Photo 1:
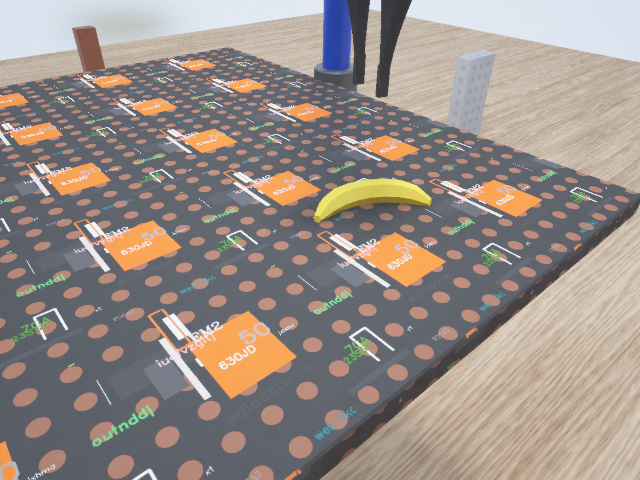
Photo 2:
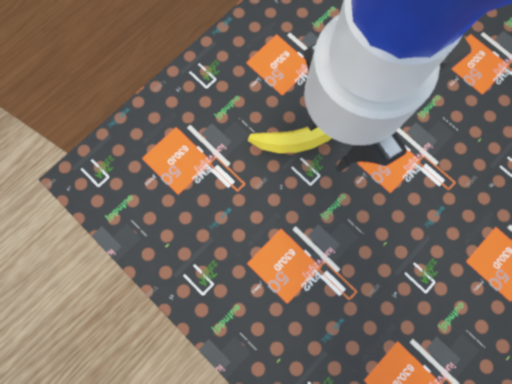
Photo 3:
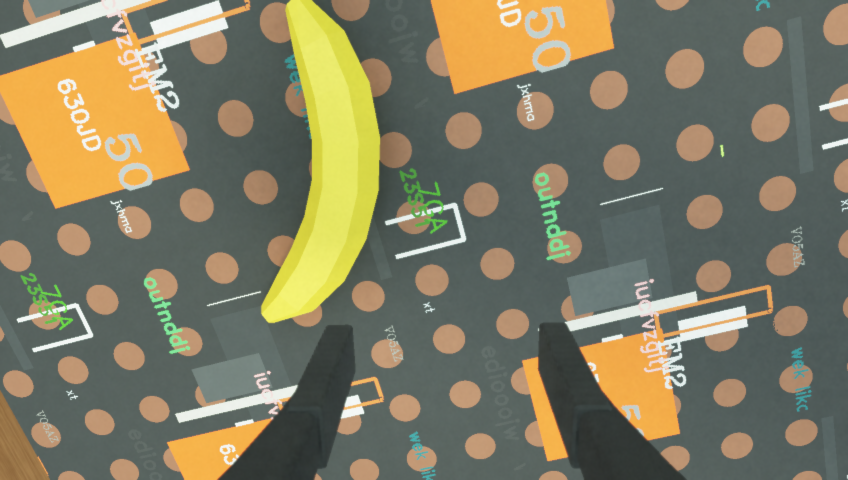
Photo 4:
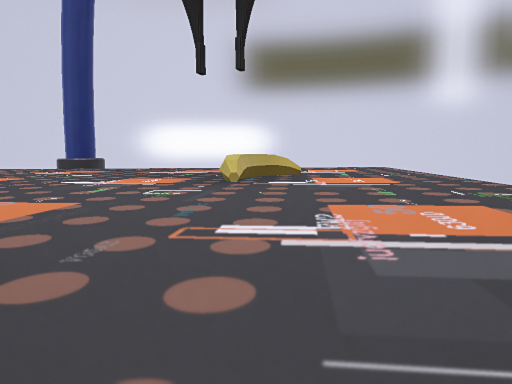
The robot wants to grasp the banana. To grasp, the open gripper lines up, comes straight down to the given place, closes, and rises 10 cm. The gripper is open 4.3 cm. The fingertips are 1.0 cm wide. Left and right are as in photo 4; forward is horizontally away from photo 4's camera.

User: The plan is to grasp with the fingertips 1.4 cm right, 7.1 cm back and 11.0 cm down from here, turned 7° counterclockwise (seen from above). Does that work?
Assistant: Yes
